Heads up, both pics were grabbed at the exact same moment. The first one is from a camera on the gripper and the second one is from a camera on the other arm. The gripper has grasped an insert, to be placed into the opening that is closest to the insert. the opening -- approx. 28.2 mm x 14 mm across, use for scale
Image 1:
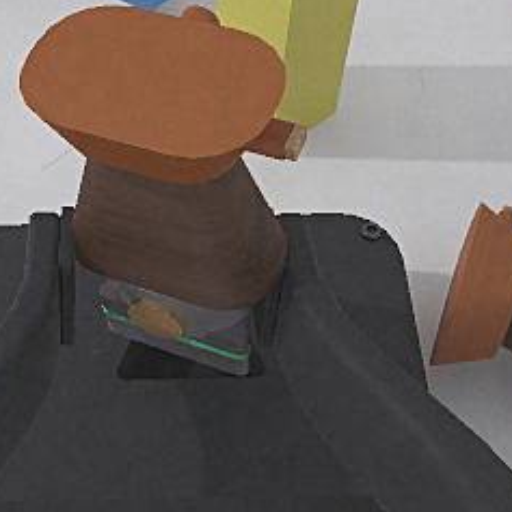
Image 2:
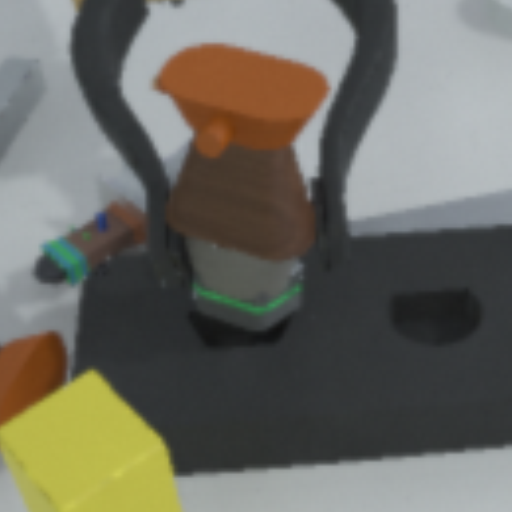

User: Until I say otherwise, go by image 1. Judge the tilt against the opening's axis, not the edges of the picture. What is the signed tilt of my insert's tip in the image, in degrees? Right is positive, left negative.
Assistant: 6°

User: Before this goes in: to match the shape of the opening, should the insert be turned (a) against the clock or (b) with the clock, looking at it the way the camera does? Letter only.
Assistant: a

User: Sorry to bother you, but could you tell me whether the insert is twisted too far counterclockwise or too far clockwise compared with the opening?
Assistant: Clockwise
